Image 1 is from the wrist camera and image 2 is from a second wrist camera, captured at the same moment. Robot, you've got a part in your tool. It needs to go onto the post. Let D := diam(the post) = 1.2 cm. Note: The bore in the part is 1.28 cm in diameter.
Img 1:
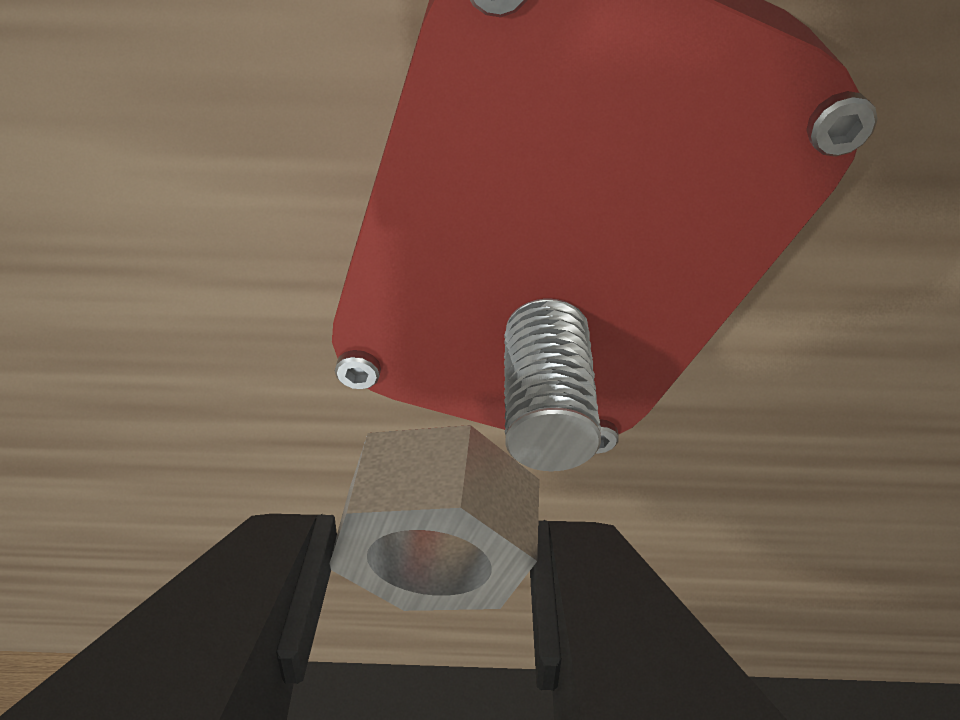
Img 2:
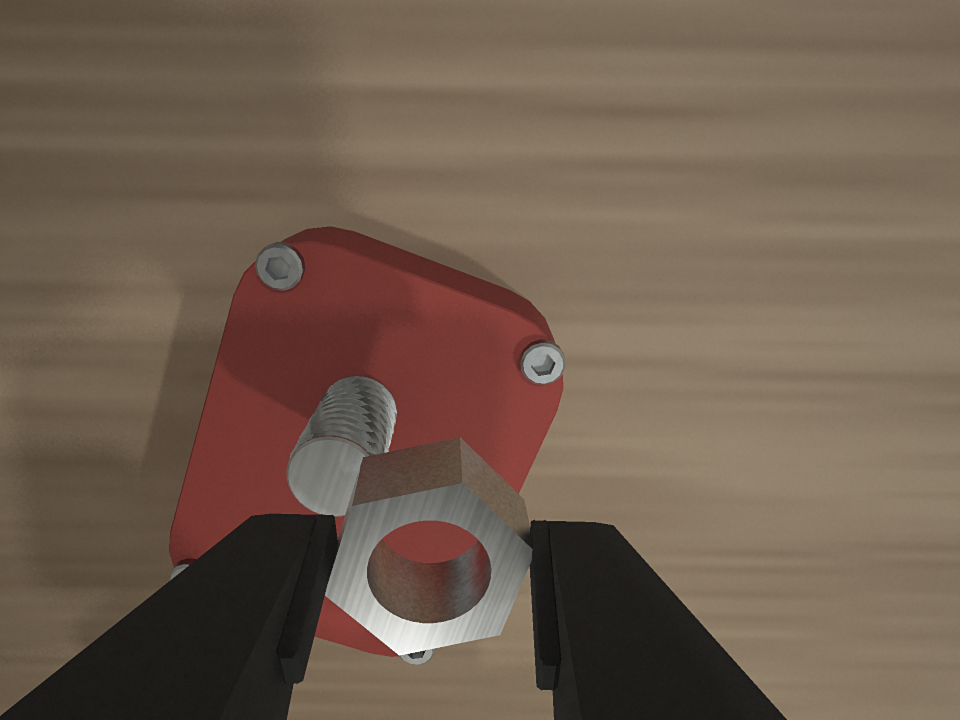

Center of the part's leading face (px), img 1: (441, 482)
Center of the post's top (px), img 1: (553, 443)
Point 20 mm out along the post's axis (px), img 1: (562, 600)
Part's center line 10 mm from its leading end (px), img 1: (429, 563)
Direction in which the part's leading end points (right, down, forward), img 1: [0.08, -0.69, 0.72]
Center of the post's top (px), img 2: (331, 478)
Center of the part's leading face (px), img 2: (430, 517)
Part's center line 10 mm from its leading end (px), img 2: (429, 572)
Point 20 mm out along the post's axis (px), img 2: (289, 582)
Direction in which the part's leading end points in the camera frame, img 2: [-0.05, -0.35, 0.94]
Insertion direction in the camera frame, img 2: [0.00, -0.35, 0.94]
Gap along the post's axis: 6.9 mm
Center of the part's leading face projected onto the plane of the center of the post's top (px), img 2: (434, 486)
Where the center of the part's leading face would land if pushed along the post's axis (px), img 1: (445, 435)

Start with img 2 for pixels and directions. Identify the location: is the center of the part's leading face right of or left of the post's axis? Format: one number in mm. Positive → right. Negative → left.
12.7

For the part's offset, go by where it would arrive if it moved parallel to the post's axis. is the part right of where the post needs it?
yes

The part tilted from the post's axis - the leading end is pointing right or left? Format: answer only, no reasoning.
Left

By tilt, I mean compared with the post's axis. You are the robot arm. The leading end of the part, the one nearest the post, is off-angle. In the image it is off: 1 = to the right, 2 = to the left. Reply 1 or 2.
2
